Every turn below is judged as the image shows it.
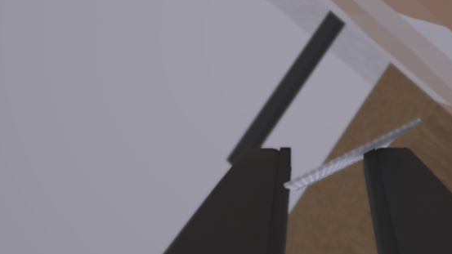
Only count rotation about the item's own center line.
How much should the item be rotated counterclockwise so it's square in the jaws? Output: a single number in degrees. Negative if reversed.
-25
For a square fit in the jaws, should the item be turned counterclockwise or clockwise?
Clockwise
